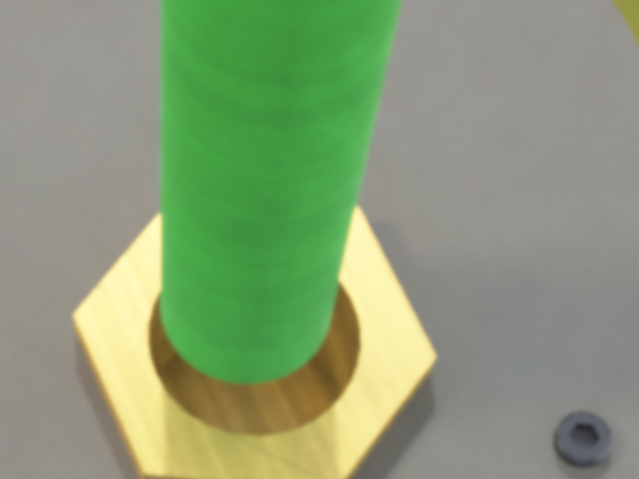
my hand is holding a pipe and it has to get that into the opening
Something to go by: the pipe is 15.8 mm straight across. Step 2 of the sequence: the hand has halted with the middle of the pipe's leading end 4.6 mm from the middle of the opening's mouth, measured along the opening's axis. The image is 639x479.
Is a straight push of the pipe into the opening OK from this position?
Yes. It's lined up and straight, so push it straight in.
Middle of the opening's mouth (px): (254, 335)
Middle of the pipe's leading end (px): (245, 304)
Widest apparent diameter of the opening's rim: 214 px
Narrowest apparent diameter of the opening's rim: 194 px
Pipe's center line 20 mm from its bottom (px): (257, 199)
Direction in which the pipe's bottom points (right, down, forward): [-0.03, 0.34, 0.94]
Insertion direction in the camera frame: [-0.03, 0.34, 0.94]
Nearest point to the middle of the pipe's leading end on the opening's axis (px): (257, 314)
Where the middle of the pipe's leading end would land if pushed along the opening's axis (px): (243, 325)
